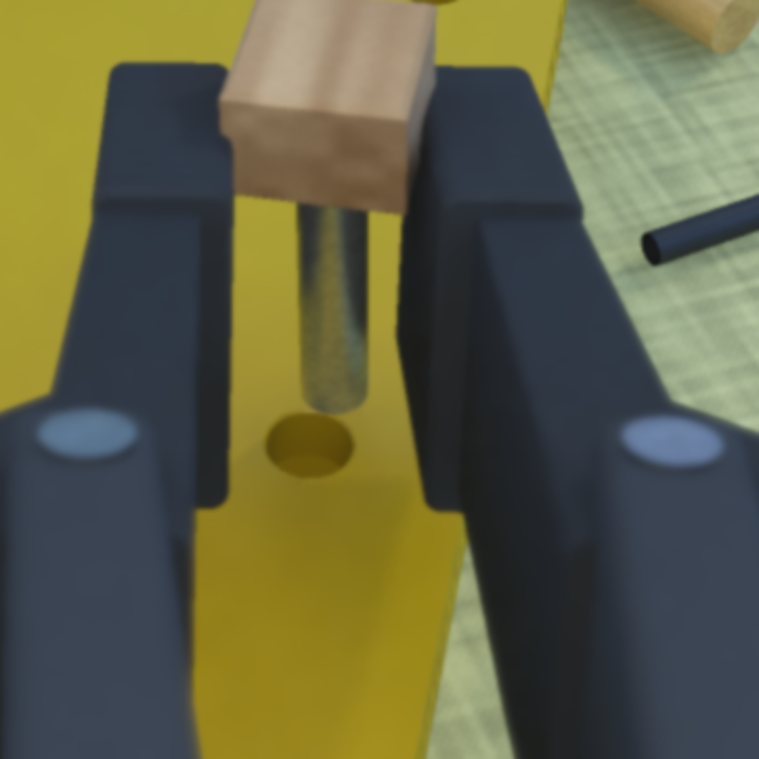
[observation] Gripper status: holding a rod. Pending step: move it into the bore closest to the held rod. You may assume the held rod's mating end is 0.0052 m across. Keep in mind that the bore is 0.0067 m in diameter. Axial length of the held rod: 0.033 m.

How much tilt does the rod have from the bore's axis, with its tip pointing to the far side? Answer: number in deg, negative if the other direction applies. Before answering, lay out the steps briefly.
Tip at [334, 389]
30 mm back along its center line: [330, 81]
If it were straight, that would be at [347, 82]
The difference has a component of 0.9 px to the far side
At about 9.4 px/mm, that's 0.9 / 9.4 = 0.1 mm
Its rear end leans asin(0.1 / 30) = 0° that way
Answer: 0
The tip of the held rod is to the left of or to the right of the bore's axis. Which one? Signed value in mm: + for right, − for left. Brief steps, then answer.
Tip at [334, 389], bore at [309, 442]
Gap along the axis ≈ 3.3 mm
Pushed straight in, it lands at [333, 419]
Its miss has a component of 22.9 px right
Scale that way ≈ 13.04 px/mm
Offset = 22.9 / 13.04 = 1.8 mm
Answer: 1.8
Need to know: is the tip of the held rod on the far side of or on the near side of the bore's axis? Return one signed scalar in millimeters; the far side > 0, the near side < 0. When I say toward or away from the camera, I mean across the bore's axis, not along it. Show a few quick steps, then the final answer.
Tip at [334, 389], bore at [309, 442]
Gap along the axis ≈ 3.3 mm
Pushed straight in, it lands at [333, 419]
Its miss has a component of 24.7 px to the far side
Scale that way ≈ 9.7 px/mm
Offset = 24.7 / 9.7 = 2.5 mm
Answer: 2.5
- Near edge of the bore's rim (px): [308, 476]
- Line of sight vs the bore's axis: 42°
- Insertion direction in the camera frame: [0.02, 0.73, 0.68]
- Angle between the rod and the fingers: 71°
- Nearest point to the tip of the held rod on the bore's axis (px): [310, 413]
